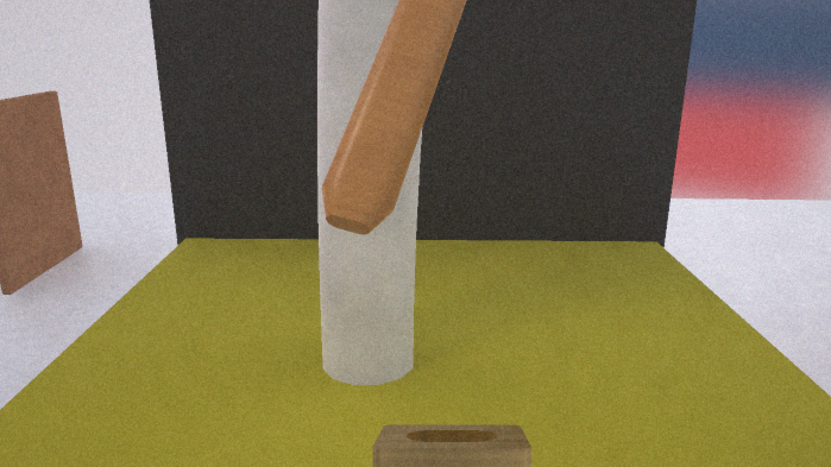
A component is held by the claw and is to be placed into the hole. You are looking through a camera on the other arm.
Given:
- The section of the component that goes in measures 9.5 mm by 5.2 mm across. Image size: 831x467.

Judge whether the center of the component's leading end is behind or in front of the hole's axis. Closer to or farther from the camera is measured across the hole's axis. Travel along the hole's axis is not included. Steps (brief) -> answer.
Leading end at [347, 225], hole at [451, 435]
Gap along the axis ≈ 26.4 mm
Pushed straight in, it lands at [346, 439]
Its miss has a component of 2.3 px toward the viewer
Scale that way ≈ 1.7 px/mm
Offset = 2.3 / 1.7 = 1.4 mm
So: in front

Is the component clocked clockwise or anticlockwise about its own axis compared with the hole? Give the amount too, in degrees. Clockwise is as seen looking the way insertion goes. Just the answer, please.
anticlockwise, 3°

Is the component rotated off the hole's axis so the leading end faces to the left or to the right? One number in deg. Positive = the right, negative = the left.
-16

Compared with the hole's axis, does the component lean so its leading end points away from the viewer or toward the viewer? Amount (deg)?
toward, 24°
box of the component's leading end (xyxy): [325, 215, 369, 234]
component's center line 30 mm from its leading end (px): [413, 51]
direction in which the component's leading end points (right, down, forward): [-0.25, 0.86, -0.45]
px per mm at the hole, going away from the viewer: 1.8
